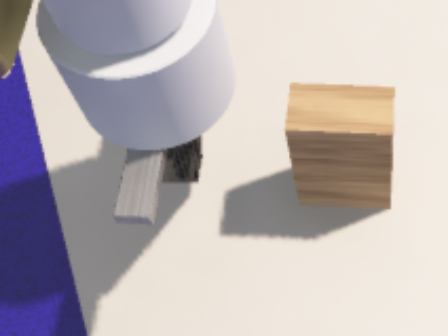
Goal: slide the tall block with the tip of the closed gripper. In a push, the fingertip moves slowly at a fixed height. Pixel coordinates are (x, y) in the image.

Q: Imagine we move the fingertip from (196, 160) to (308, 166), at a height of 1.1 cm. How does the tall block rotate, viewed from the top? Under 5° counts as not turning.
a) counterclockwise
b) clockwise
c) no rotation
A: c
